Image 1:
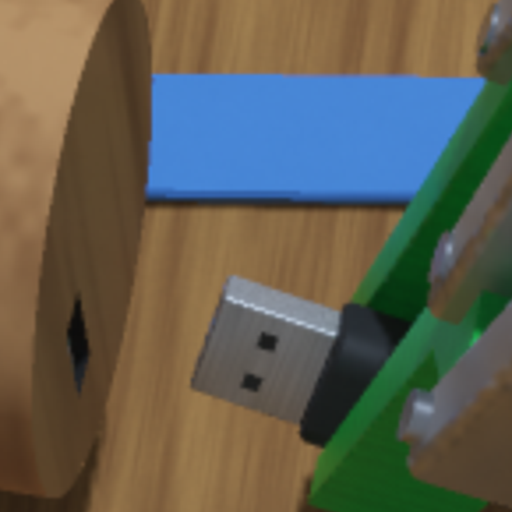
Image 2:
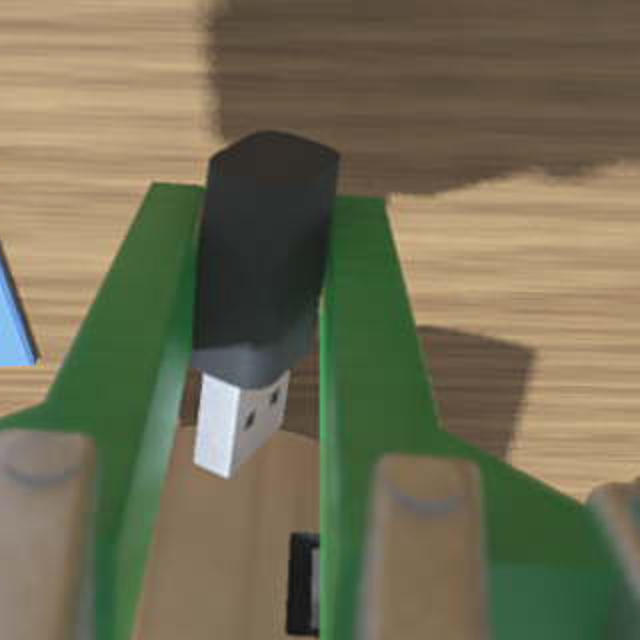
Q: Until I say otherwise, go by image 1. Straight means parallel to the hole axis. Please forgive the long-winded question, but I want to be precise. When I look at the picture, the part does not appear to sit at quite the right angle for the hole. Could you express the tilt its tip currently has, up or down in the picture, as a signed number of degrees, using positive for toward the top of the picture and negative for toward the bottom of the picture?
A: +9°
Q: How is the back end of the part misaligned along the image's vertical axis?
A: Tilted down
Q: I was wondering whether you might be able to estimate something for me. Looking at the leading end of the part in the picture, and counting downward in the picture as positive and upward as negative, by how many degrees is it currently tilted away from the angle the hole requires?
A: -9°
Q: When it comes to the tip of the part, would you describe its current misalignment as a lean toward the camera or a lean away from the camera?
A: Toward
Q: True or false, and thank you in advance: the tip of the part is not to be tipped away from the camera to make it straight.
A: False
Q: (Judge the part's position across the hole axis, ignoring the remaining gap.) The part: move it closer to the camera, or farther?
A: Closer
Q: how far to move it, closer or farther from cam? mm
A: closer, 13.0 mm
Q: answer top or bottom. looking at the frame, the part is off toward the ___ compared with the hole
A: top
